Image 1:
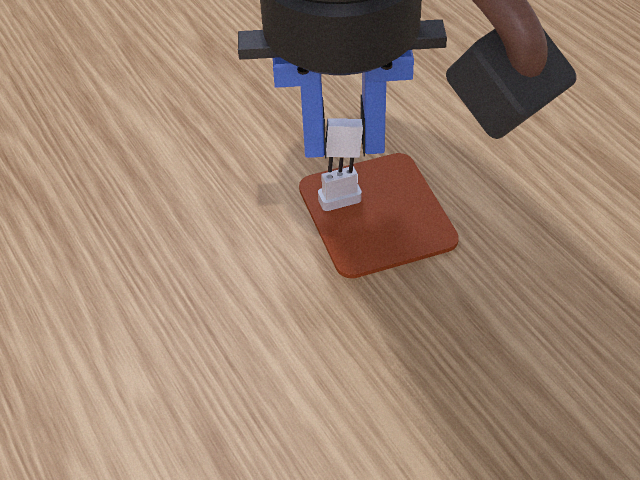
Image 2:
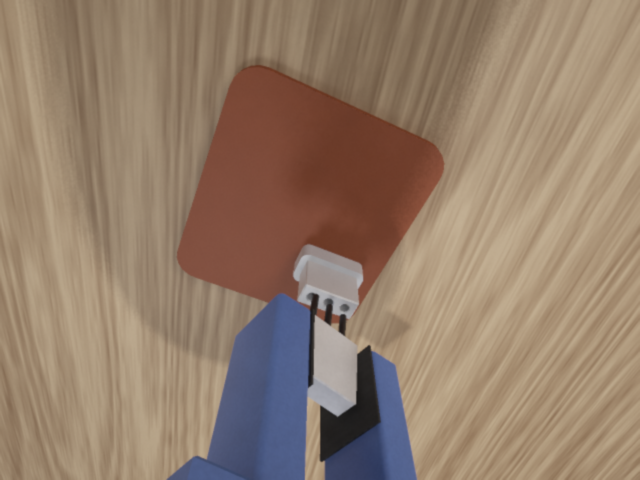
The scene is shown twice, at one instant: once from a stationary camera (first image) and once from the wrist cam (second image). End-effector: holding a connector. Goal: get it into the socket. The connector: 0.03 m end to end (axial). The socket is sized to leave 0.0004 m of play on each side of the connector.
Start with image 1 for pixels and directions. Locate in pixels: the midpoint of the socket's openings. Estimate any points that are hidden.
[339, 173]
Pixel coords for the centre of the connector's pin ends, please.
[340, 171]
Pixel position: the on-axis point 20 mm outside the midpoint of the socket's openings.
[339, 143]
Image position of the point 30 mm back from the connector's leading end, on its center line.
[345, 123]
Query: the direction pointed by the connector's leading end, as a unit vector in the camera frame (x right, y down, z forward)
[-0.06, 0.69, 0.73]
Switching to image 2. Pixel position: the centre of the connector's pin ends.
[329, 306]
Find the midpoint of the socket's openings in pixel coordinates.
[328, 303]
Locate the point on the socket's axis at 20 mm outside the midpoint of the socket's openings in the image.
[328, 355]
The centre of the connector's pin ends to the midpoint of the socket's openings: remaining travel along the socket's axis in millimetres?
2.5 mm
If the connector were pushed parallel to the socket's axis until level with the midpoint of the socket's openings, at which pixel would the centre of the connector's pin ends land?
[329, 300]
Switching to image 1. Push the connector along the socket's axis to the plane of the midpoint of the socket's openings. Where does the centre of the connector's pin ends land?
[340, 174]
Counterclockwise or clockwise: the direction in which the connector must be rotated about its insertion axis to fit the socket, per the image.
counterclockwise
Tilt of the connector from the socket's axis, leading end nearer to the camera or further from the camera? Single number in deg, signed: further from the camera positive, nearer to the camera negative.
-2
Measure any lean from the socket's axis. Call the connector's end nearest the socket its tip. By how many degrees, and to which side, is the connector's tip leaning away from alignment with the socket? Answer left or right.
4 degrees, left
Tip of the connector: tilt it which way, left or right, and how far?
4° to the right
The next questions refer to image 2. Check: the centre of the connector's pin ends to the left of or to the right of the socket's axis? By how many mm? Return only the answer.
right, 0.4 mm
